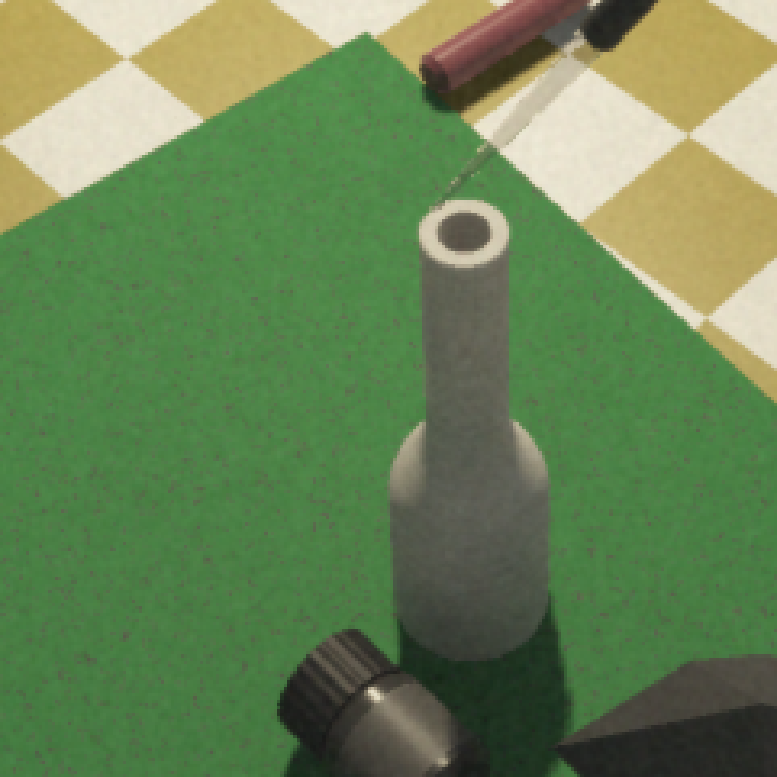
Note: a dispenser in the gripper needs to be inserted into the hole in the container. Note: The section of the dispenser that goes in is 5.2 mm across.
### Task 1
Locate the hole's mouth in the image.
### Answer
[464, 232]

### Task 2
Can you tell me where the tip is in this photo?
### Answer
[433, 209]

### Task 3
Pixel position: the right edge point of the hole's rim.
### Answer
[491, 231]

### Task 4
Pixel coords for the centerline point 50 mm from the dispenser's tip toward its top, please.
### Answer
[587, 45]

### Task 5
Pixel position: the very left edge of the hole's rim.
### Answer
[436, 233]

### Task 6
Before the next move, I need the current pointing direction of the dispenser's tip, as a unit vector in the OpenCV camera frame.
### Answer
[-0.50, 0.63, 0.60]

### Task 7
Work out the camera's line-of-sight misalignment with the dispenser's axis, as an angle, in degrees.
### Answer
46°

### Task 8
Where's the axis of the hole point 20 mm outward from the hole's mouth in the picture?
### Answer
[462, 154]

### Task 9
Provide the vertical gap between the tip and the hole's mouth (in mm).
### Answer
9.2 mm

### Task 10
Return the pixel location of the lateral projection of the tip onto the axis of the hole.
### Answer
[463, 196]

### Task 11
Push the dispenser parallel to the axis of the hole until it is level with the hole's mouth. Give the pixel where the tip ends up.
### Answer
[434, 245]

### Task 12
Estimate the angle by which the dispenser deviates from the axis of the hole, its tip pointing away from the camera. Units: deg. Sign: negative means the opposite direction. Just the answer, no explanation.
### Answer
+5

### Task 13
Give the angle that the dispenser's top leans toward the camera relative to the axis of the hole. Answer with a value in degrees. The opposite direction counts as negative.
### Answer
+5

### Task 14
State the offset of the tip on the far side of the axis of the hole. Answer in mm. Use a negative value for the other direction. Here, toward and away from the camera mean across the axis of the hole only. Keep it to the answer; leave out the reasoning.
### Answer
-2.8

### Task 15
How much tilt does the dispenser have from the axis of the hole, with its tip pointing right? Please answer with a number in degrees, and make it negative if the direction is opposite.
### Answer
-31

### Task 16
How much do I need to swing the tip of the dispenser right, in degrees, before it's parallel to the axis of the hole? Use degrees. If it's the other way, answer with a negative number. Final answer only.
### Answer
+31
